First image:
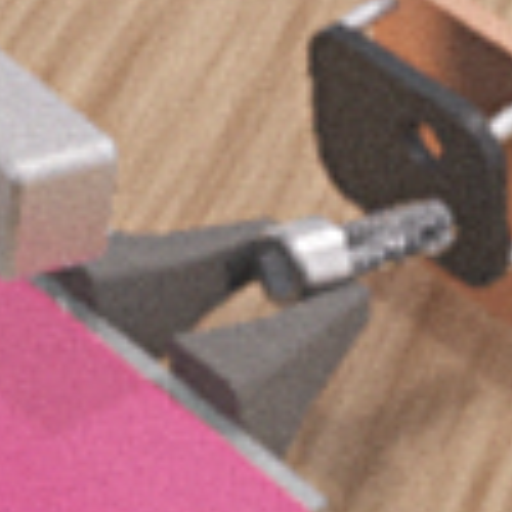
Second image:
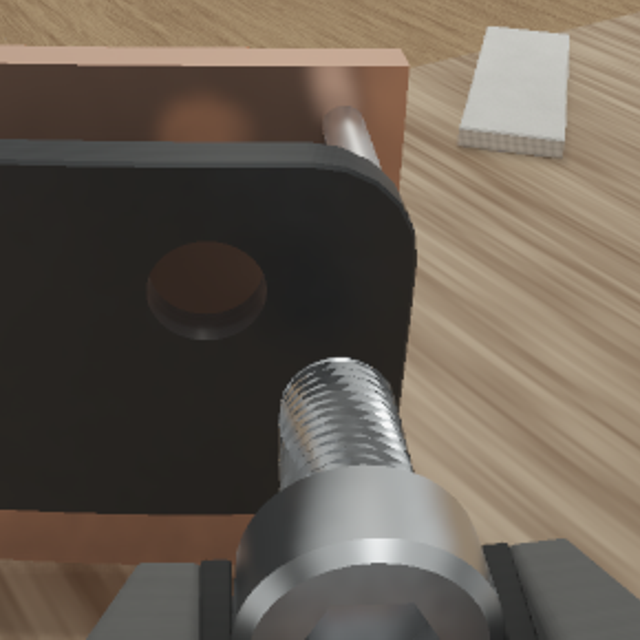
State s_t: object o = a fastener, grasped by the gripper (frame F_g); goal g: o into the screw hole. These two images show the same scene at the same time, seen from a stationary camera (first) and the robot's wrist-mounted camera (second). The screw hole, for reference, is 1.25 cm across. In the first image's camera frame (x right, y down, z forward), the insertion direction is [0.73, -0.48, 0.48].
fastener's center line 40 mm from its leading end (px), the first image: (284, 270)
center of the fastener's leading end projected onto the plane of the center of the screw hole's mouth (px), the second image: (327, 359)
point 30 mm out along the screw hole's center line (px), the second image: (212, 494)
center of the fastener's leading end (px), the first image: (436, 224)
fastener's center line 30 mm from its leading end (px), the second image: (358, 566)
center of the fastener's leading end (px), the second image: (336, 406)
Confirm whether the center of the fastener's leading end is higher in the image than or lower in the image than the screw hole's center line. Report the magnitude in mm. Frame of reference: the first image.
lower, 15.9 mm
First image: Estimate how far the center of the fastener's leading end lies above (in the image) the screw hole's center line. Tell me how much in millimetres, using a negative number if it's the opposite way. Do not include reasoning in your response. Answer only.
-15.9
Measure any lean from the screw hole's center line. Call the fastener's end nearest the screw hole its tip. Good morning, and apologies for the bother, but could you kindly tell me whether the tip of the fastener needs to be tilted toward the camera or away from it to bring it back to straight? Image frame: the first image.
Toward
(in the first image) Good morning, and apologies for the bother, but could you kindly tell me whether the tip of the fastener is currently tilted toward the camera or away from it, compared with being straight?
Away
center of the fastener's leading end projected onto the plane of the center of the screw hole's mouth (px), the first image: (464, 206)
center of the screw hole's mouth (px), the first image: (421, 145)
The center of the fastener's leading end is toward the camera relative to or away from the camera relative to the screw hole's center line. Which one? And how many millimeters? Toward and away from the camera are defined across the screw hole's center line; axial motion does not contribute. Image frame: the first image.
toward, 1.7 mm
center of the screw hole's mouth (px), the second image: (206, 292)
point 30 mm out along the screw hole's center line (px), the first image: (314, 212)
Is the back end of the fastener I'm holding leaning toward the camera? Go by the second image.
Yes.
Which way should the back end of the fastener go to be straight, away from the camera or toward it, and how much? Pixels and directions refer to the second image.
Away from the camera, 15 degrees.
